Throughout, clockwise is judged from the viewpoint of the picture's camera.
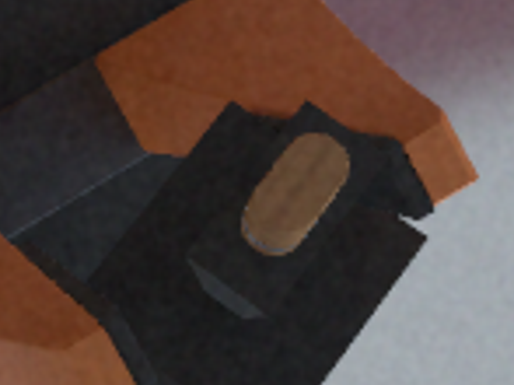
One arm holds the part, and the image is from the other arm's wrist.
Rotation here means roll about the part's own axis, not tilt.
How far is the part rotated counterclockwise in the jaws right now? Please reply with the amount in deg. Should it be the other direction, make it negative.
21
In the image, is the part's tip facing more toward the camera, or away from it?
toward
